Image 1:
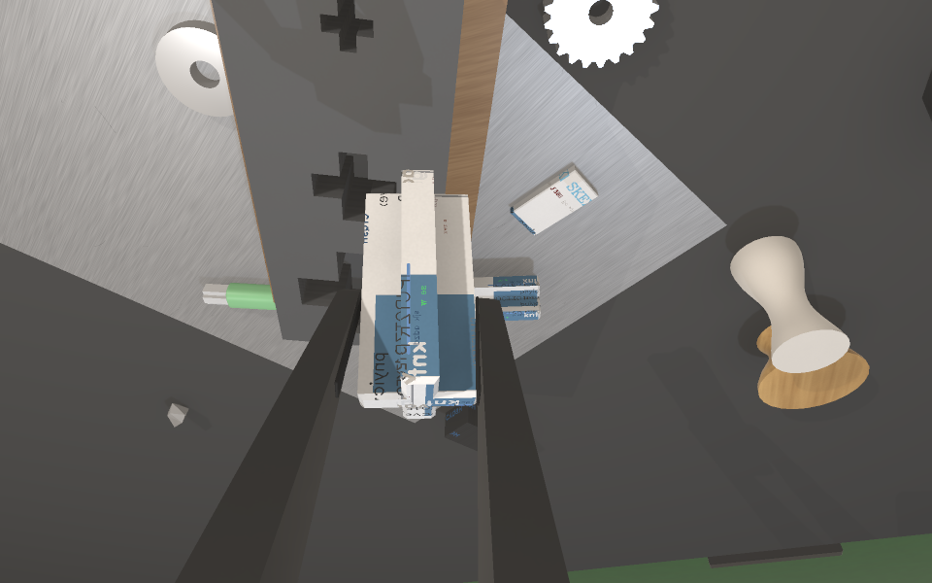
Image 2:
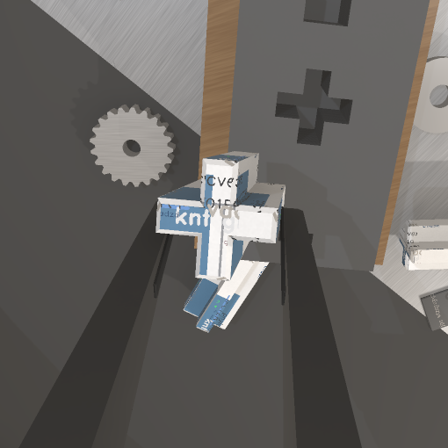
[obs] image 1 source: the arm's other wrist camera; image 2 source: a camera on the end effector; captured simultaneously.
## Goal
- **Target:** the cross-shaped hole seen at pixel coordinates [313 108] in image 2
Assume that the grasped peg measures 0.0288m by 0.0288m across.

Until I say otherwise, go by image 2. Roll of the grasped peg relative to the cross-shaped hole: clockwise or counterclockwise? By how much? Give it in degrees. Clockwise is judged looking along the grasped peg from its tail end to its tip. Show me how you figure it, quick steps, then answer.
Across its tip, its midline runs from (207, 189) to (281, 196)
Matched to the cross-shaped hole, that would run from (207, 188) to (281, 197)
So it's rolled about 2° counterclockwise
Answer: 2° counterclockwise
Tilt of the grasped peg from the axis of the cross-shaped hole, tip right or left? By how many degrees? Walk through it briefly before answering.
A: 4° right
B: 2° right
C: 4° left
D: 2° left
Tip at (244, 192)
50 mm back along its center line: (222, 214)
If it were straight, that would be at (237, 261)
The difference has a component of 13.1 px left
At about 3.86 px/mm, that's 13.1 / 3.86 = 3.4 mm
Its tail end leans asin(3.4 / 50) = 4° that way, so its tip points right
Answer: A
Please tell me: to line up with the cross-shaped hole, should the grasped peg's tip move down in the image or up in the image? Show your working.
Tip at (244, 192), cross-shaped hole at (313, 108)
Gap along the axis ≈ 35.6 mm
Pushed straight in, it lands at (247, 162)
Its miss has a component of 53.7 px down in the image
Scale that way ≈ 2.38 px/mm
Offset = 53.7 / 2.38 = 22.6 mm
Answer: up
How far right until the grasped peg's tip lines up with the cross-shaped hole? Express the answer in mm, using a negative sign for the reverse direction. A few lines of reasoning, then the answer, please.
Tip at (244, 192), cross-shaped hole at (313, 108)
Gap along the axis ≈ 35.6 mm
Pushed straight in, it lands at (247, 162)
Its miss has a component of 66.3 px left
Scale that way ≈ 2.43 px/mm
Offset = 66.3 / 2.43 = 27.3 mm
Answer: 27.3
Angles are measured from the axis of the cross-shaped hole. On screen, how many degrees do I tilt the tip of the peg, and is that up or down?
15°, up
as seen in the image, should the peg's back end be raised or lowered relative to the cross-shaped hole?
it should be lowered.
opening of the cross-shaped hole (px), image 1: (354, 189)
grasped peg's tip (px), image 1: (417, 200)
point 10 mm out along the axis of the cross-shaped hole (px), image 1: (350, 206)
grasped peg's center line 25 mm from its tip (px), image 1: (418, 274)
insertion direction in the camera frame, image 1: [0.01, -0.73, 0.68]
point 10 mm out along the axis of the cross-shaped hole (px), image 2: (316, 113)
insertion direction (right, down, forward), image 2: [-0.02, -0.38, 0.93]
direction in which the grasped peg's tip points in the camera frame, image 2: [0.05, -0.13, 0.99]
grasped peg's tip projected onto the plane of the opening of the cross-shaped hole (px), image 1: (425, 134)
